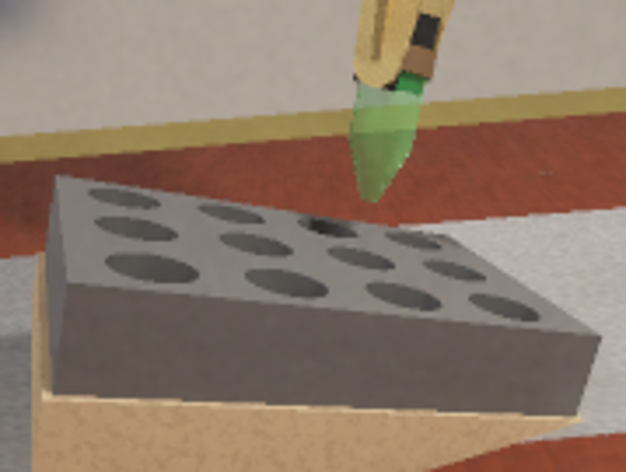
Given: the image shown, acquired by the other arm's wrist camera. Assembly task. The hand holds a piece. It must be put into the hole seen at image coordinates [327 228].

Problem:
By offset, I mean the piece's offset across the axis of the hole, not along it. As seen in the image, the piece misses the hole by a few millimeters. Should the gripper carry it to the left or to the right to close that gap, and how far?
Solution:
To the left, 12.0 mm
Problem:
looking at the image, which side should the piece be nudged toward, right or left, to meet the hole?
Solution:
left
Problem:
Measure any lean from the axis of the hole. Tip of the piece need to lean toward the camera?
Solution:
No
